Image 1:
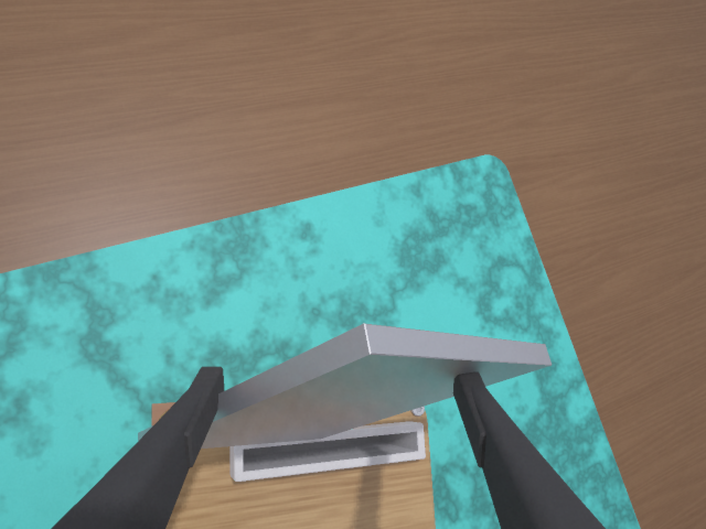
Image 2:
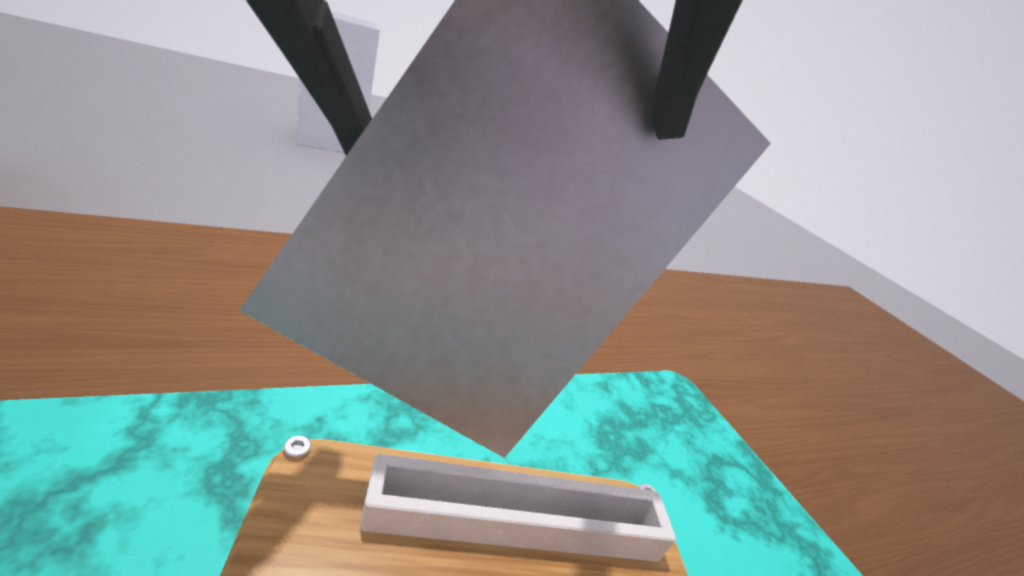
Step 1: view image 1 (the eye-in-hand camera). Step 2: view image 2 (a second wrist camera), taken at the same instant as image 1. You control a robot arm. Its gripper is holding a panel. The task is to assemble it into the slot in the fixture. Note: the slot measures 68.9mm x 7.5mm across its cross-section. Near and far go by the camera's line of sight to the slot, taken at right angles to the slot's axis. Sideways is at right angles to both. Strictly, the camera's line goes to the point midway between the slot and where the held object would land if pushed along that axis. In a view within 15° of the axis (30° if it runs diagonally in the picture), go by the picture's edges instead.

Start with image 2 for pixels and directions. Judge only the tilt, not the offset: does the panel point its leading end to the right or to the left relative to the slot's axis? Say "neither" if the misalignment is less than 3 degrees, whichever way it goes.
left
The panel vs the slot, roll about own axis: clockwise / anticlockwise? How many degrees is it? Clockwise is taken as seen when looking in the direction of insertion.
clockwise, 0.6 degrees
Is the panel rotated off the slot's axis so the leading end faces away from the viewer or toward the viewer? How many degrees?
toward, 20.5 degrees
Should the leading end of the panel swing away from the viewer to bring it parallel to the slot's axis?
yes
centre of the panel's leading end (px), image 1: (240,436)
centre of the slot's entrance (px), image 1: (335,450)
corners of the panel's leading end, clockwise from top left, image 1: (137,433), (318,422), (320,439), (138,454)
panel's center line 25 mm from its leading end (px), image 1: (286,418)
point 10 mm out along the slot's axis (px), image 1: (345,453)
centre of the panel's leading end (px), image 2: (386,385)
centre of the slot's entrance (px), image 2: (529,497)
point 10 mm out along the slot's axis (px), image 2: (542,470)
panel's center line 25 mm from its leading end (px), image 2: (452,299)
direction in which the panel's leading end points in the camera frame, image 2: [-0.61, 0.78, 0.14]
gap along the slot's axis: 18 mm
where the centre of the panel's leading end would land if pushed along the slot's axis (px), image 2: (374,440)
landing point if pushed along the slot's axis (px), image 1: (231,431)
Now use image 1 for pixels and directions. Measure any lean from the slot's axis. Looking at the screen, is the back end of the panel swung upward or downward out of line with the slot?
upward
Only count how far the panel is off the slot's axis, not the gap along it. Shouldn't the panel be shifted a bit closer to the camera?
No
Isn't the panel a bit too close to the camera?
Yes
